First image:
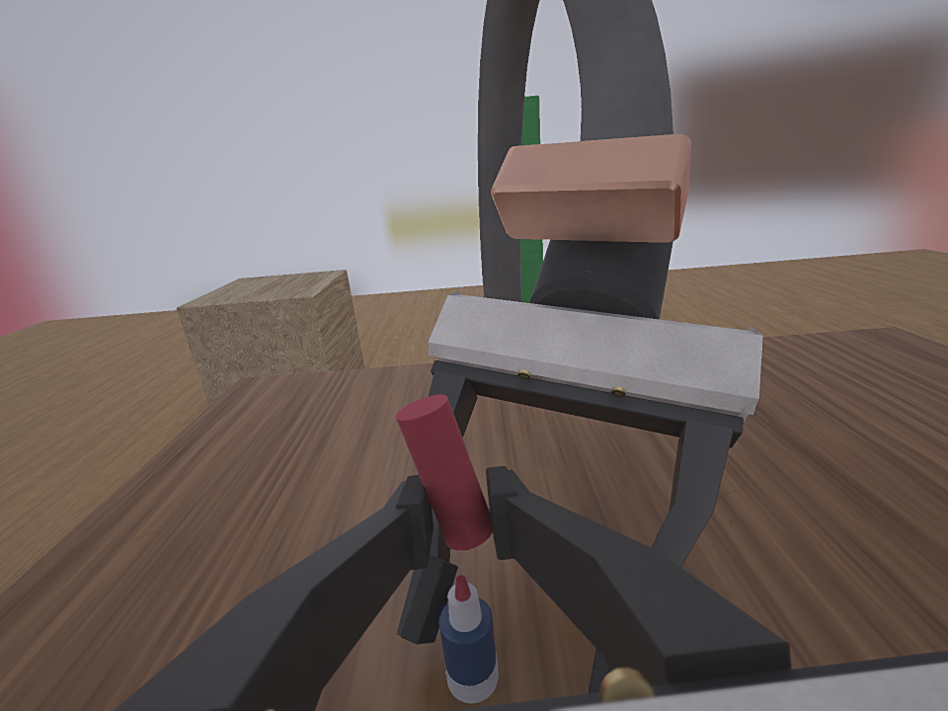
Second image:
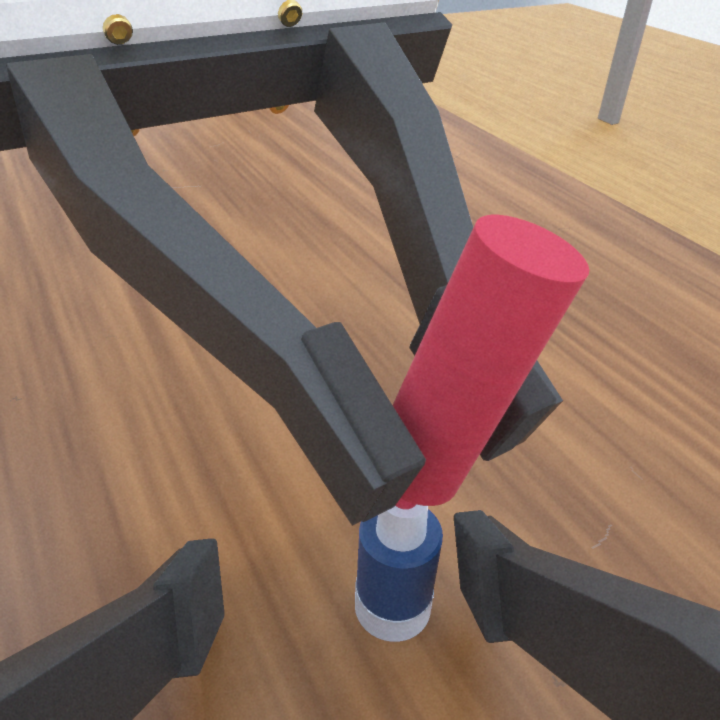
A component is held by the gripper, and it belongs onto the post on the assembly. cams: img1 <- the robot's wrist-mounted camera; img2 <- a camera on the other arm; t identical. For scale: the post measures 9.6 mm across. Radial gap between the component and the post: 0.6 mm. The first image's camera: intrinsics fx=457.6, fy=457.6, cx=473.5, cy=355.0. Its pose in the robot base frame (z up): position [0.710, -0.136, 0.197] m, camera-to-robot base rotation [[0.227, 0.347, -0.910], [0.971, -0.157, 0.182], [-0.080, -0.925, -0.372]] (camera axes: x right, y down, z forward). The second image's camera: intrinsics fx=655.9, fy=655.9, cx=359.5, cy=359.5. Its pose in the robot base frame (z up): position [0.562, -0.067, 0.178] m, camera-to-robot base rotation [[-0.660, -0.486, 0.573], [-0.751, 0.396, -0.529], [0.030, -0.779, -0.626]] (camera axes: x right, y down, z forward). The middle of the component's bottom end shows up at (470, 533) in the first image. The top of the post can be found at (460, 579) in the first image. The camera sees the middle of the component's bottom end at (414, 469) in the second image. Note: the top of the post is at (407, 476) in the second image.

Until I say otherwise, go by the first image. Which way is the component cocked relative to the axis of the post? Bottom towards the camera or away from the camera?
towards
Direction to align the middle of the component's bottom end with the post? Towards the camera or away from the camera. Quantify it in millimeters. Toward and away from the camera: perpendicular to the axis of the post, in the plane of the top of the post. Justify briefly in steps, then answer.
The first image: bottom at (470, 533), post at (460, 579)
The second image: bottom at (414, 469), post at (407, 476)
Let g be the gap along the axis, d the offset away from the first image's camera, and s the offset to the right in the first image
s ≈ 4.2 mm
In the first image it looks 11.4 mm out along the axis: 0.67 g + 0.74 d - 0.02 s = 11.4
In the second image it looks 1.3 mm out along the axis: 0.66 g - 0.55 d - 0.5 s = 1.3
Solving: g = 10.3 mm, d = 6.2 mm
So: 6.2 mm towards
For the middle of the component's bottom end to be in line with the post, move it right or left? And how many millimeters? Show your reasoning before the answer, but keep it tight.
Bottom at (470, 533), post at (460, 579)
Gap along the axis ≈ 10.3 mm
Pushed straight on, it lands at (473, 560)
Its miss has a component of 14.5 px right
Scale that way ≈ 3.45 px/mm
Offset = 14.5 / 3.45 = 4.2 mm
So: 4.2 mm left
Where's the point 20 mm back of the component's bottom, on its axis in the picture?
(447, 474)
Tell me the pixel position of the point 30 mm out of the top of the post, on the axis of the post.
(450, 493)
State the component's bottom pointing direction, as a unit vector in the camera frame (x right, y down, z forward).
[0.32, 0.92, 0.24]
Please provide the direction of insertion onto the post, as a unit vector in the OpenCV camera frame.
[0.08, 0.92, 0.37]
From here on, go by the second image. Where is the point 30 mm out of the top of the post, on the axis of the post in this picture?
(422, 340)
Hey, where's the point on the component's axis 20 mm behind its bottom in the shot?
(464, 375)
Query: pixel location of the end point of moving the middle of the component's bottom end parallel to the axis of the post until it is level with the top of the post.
(409, 510)
